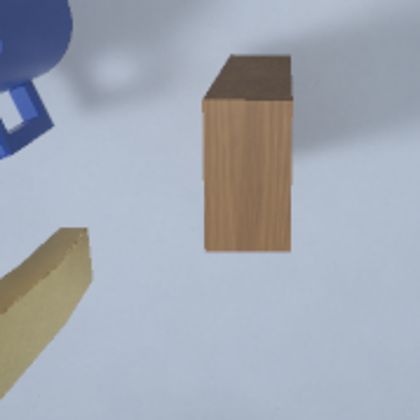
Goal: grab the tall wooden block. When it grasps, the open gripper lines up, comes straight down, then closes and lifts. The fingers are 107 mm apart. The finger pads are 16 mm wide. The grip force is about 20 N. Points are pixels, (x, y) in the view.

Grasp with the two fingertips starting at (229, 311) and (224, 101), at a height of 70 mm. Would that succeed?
No
